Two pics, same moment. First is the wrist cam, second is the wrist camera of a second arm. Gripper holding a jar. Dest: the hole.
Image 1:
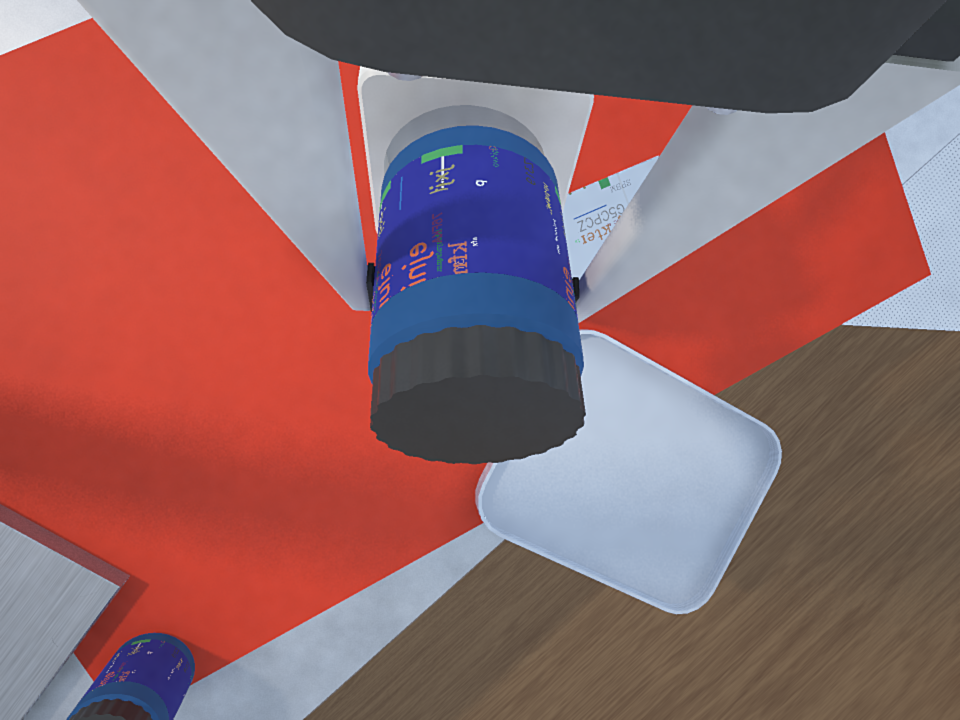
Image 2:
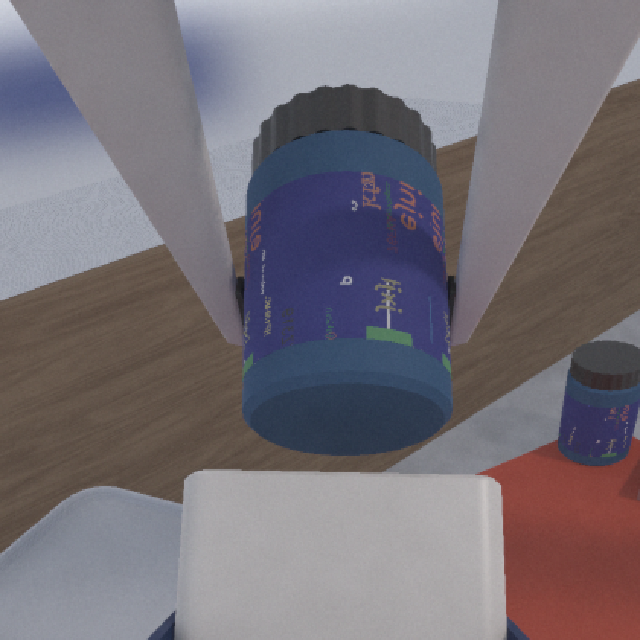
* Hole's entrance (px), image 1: [465, 176]
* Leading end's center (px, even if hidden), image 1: [469, 196]
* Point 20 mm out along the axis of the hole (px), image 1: [465, 220]
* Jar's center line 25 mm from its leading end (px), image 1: [472, 259]
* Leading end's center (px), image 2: [347, 424]
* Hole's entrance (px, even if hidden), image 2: [348, 515]
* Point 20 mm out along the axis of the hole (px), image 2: [349, 444]
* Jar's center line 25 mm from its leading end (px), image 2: [346, 334]
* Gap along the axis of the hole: 21 mm
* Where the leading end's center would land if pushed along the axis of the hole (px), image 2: [346, 503]
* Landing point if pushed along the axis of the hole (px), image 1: [470, 148]
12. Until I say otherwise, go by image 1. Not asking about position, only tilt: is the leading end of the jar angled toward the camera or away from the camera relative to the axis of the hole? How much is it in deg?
Away, 1°
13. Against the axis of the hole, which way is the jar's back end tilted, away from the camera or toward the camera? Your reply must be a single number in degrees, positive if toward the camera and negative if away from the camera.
+1
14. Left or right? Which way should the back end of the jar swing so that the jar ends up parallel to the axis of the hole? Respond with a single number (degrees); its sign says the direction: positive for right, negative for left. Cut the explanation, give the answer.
-2
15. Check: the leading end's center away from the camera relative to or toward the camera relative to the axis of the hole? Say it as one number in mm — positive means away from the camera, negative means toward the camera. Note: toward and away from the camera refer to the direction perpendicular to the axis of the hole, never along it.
-12
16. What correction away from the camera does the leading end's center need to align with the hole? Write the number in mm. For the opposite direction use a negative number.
+12
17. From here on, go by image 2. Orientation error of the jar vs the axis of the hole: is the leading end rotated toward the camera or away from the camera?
Away
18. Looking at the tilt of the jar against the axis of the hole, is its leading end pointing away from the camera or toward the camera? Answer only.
Away
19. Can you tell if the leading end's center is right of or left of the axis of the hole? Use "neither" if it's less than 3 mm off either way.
neither
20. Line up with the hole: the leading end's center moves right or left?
Right
